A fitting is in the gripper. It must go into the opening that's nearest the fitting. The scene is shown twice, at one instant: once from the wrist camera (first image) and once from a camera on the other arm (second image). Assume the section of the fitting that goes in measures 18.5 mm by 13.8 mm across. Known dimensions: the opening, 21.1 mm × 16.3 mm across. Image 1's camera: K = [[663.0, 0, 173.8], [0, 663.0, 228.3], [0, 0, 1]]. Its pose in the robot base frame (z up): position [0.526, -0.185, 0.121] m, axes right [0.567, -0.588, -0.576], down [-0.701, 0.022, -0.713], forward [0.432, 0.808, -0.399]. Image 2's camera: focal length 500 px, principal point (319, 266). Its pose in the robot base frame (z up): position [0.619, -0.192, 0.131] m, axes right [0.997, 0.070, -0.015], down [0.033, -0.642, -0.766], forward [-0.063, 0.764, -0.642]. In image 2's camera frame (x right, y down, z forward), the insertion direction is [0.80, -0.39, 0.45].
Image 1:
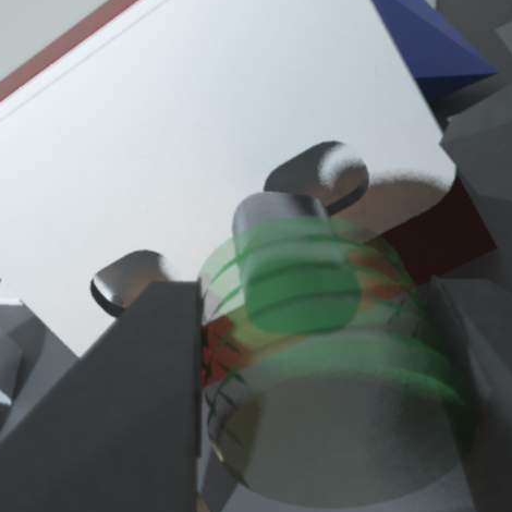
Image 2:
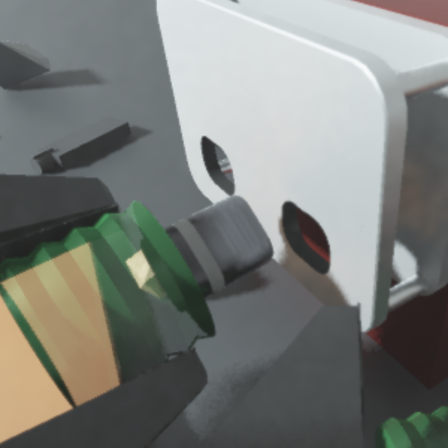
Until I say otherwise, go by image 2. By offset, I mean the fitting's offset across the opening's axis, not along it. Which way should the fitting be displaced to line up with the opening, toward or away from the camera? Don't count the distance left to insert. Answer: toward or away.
toward
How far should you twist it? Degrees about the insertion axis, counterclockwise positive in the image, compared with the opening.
+41
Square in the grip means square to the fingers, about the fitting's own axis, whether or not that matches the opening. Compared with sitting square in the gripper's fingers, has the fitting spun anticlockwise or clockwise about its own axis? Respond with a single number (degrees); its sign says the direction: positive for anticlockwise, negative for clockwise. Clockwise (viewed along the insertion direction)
-9
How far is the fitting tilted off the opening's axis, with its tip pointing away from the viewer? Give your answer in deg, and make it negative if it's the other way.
-1
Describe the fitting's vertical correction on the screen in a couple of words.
Move it down
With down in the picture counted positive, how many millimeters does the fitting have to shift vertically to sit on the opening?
7 mm
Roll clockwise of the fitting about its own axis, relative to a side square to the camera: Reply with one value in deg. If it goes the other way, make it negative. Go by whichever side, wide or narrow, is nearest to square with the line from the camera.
-8
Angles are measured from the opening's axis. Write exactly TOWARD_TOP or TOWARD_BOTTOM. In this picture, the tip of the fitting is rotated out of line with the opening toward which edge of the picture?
TOWARD_TOP
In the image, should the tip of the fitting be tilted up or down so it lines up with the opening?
down
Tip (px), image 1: (278, 221)
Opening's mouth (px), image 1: (315, 185)
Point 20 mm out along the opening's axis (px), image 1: (330, 237)
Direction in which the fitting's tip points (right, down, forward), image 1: [-0.03, -0.55, 0.84]
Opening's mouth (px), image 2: (304, 237)
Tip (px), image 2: (252, 228)
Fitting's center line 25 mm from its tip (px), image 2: (160, 277)
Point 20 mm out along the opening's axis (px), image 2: (234, 269)
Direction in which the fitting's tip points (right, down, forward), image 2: [0.77, -0.47, 0.43]
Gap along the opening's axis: 10 mm
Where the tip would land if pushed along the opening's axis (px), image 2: (285, 214)
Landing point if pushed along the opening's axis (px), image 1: (274, 197)
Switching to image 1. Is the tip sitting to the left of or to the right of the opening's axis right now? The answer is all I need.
Left
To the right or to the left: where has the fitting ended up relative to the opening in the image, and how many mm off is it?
To the left, 9 mm
